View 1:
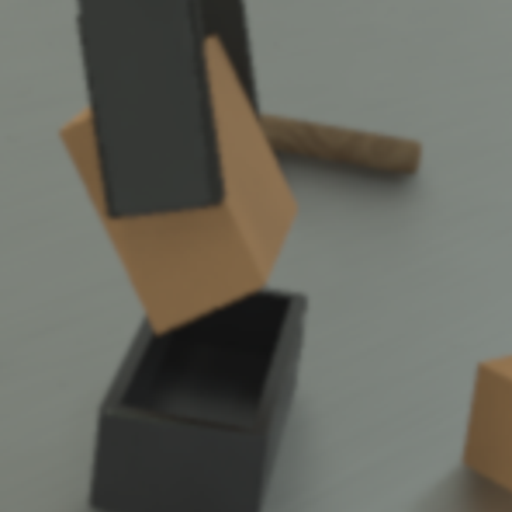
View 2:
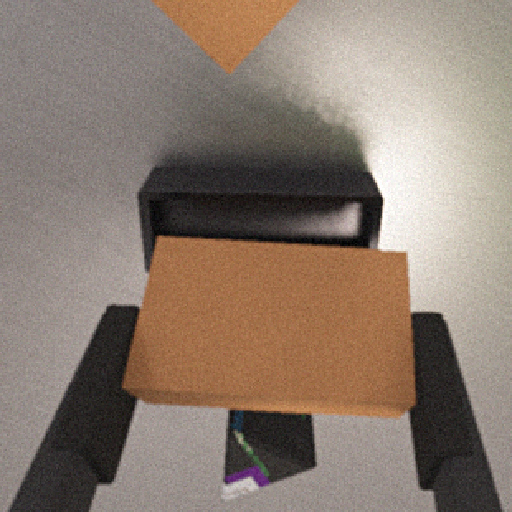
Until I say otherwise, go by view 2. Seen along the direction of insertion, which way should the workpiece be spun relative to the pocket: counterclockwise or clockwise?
It should be spun clockwise.
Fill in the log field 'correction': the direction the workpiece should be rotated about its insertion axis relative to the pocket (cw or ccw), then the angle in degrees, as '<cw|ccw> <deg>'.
cw 2
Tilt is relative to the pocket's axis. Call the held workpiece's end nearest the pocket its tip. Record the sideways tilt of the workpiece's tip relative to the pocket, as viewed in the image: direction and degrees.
Right, 6°
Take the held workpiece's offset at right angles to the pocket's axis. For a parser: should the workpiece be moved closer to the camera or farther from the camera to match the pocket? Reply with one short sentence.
It should be moved farther from the camera.
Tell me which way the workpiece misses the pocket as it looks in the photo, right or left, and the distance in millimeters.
Right, 5.1 millimeters
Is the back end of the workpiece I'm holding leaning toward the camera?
No.
